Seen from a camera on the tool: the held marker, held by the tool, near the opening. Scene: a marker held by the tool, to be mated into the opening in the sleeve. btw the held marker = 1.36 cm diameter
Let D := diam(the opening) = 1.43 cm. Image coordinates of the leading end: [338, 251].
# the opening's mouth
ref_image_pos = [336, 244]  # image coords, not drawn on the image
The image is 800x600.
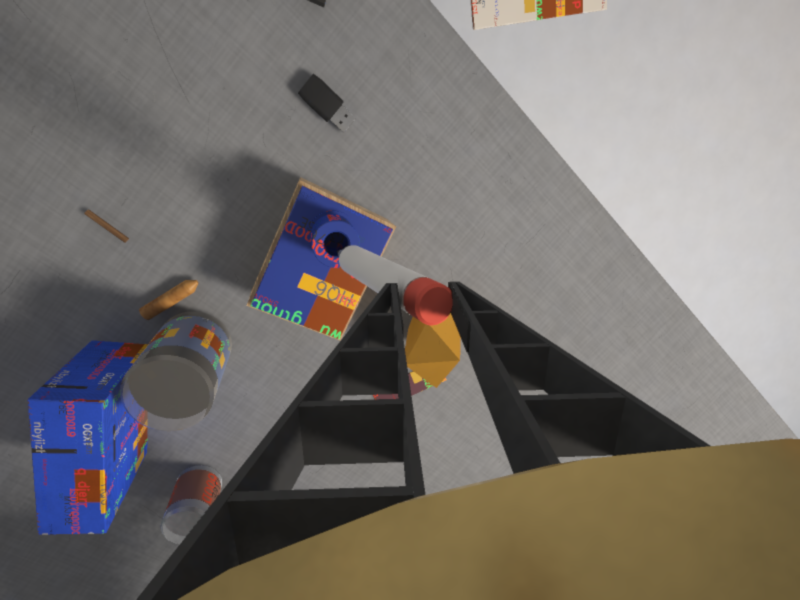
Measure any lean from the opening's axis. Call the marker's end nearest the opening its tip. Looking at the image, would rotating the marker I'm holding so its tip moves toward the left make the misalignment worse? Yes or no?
Yes
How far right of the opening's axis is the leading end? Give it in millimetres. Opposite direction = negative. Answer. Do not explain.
0.0
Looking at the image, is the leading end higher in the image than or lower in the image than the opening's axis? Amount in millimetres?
0.1 mm lower
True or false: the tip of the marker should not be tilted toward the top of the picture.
False
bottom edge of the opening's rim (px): [336, 257]
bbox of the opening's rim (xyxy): [323, 232, 348, 257]
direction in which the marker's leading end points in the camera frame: [-0.39, -0.25, 0.89]
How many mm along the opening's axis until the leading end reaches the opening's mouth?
Hard to tell from nearly end-on: about 6 to 32 mm. A look from the side would settle it.
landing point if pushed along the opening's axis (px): [336, 244]
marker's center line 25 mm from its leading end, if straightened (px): [343, 263]
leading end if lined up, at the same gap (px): [338, 251]
